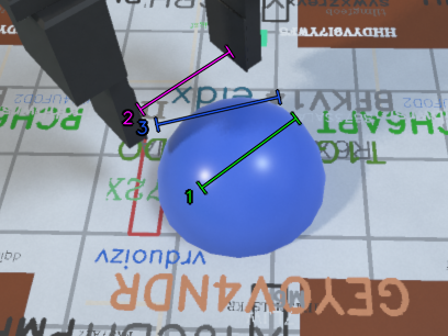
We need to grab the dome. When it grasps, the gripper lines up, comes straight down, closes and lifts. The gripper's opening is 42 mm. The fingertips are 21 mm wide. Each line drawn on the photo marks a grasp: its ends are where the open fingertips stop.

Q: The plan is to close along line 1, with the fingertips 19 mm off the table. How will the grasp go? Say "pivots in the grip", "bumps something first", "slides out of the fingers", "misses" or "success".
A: bumps something first
